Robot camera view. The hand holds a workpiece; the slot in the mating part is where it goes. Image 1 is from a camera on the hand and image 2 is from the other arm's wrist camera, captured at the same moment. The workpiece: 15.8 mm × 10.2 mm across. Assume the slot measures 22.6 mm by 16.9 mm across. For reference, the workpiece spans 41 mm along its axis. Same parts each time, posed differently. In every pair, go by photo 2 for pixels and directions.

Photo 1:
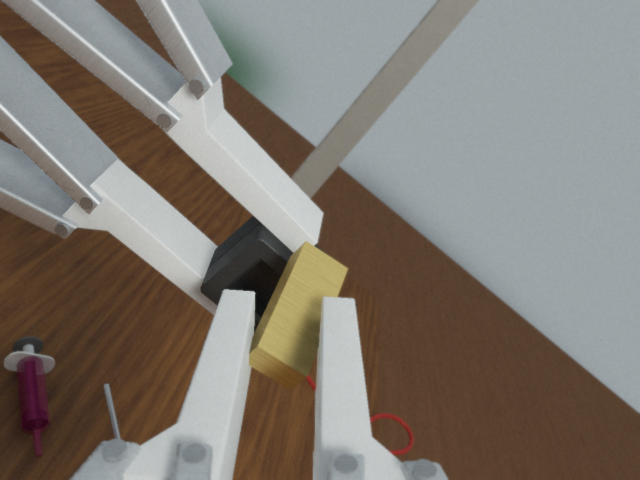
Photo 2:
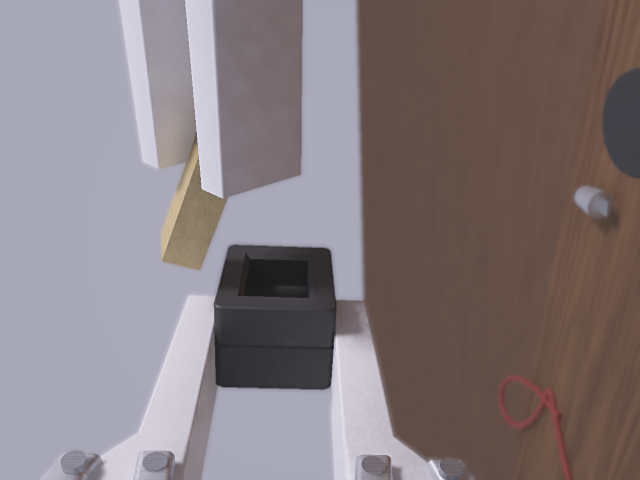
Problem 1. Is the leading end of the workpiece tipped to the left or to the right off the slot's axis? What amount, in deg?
left, 20°
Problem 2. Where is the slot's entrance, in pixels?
(277, 273)
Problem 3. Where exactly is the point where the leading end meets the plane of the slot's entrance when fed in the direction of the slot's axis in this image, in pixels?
(181, 272)

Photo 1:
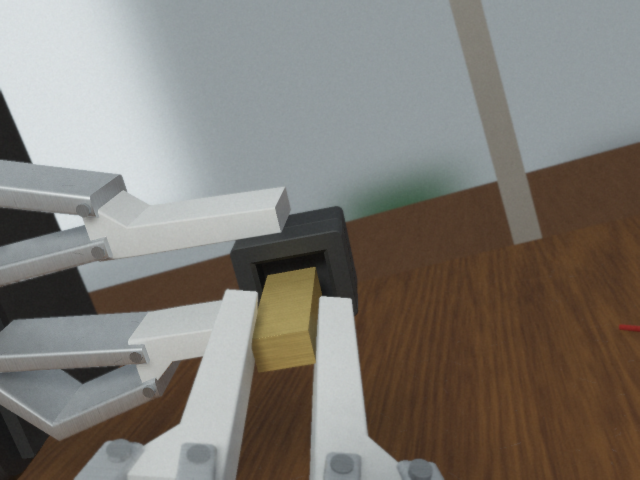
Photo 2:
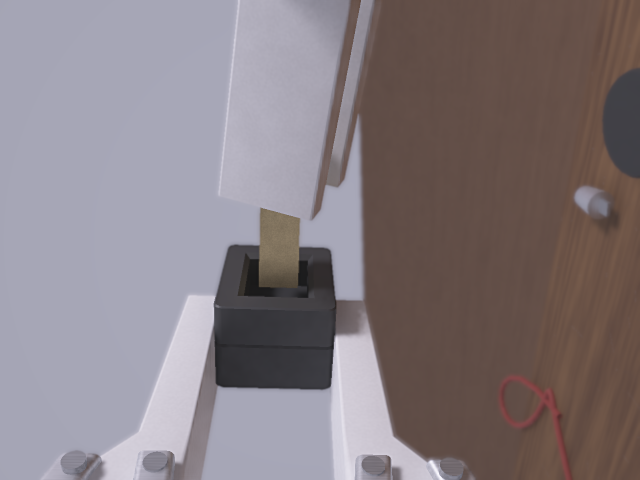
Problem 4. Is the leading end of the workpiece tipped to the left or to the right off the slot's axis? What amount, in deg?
0°
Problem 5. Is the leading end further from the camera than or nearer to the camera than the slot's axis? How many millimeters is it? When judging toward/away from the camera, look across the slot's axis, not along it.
0.0 mm
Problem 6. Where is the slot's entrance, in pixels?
(277, 273)
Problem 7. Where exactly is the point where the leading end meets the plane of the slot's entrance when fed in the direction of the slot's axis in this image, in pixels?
(279, 273)

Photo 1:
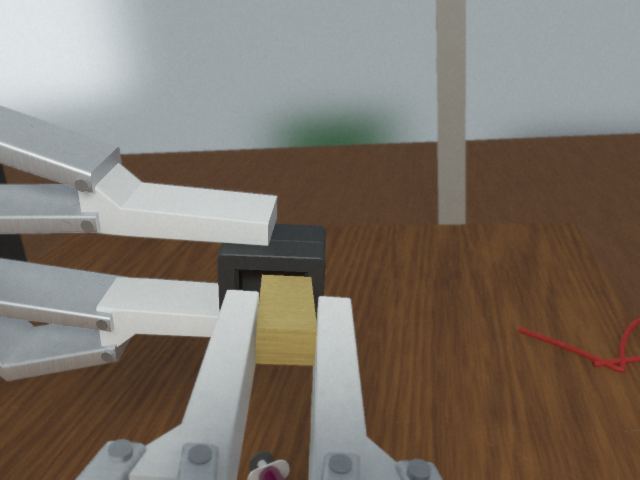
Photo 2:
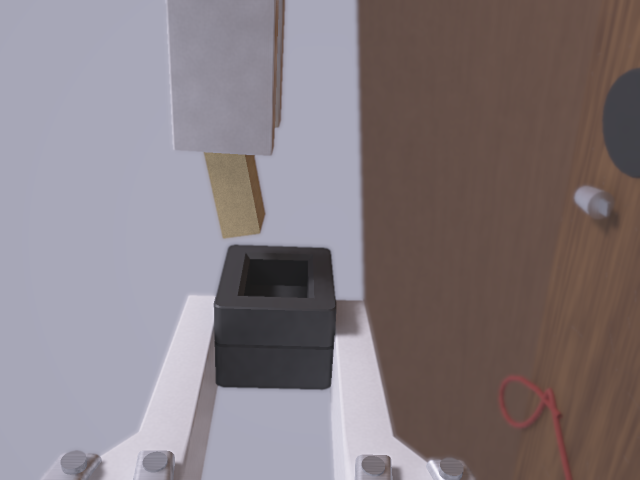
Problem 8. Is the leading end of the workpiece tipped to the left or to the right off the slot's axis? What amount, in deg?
right, 11°
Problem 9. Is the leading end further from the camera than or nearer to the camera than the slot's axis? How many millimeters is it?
further, 6.2 mm
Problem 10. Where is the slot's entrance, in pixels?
(277, 273)
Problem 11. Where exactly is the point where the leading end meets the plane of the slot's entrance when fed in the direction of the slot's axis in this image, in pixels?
(245, 263)

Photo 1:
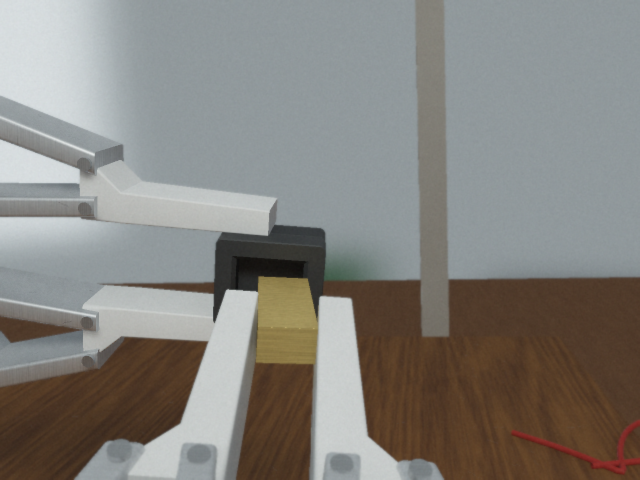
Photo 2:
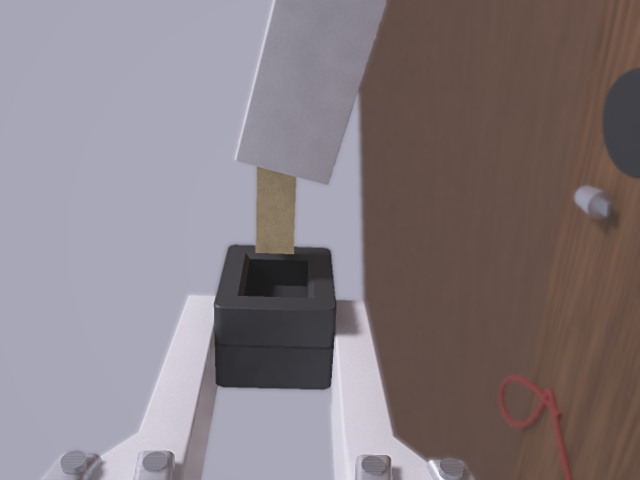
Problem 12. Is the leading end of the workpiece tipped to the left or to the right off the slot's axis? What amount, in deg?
0°
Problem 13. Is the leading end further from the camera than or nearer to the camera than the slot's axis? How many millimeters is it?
further, 5.0 mm
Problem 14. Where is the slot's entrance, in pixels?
(277, 273)
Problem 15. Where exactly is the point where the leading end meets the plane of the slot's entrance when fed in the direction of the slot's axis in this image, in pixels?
(275, 265)

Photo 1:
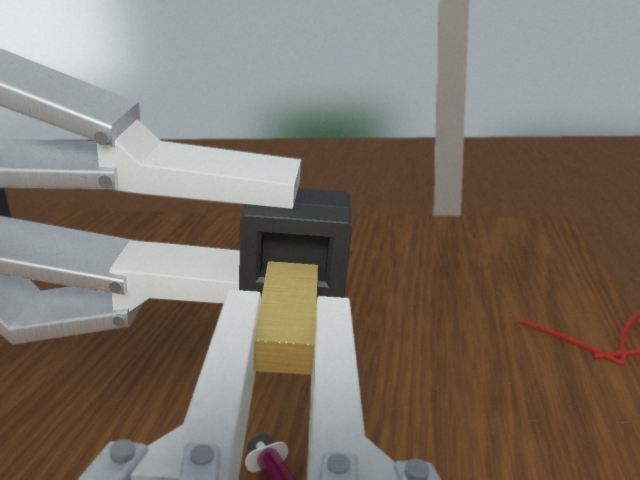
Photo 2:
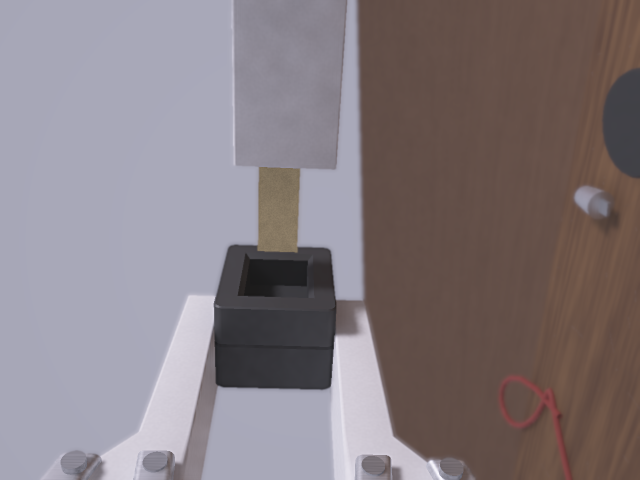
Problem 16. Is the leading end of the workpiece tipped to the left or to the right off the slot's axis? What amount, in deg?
0°
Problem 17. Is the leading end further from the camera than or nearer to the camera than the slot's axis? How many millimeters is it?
0.0 mm
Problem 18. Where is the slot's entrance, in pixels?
(277, 273)
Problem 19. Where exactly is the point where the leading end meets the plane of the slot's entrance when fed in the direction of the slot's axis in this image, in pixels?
(277, 273)

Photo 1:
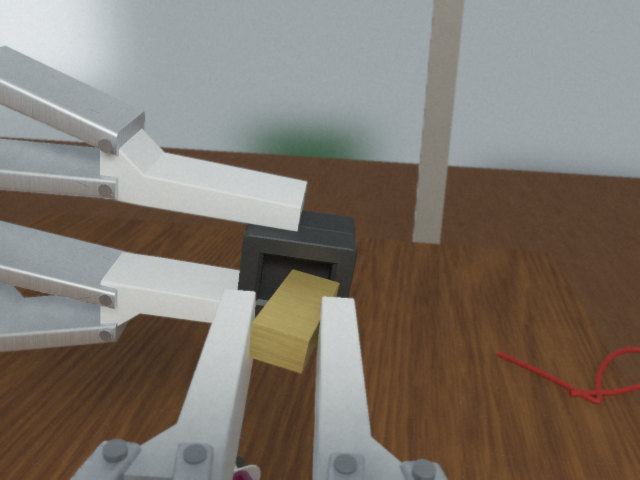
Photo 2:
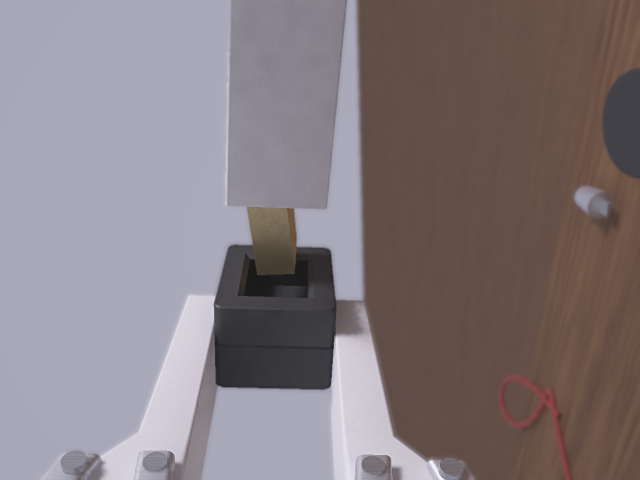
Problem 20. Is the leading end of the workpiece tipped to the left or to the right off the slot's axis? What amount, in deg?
right, 7°
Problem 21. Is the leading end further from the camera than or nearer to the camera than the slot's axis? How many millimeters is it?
further, 6.0 mm
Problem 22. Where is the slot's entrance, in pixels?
(277, 273)
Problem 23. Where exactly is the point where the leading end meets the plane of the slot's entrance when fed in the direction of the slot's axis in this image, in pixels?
(277, 263)
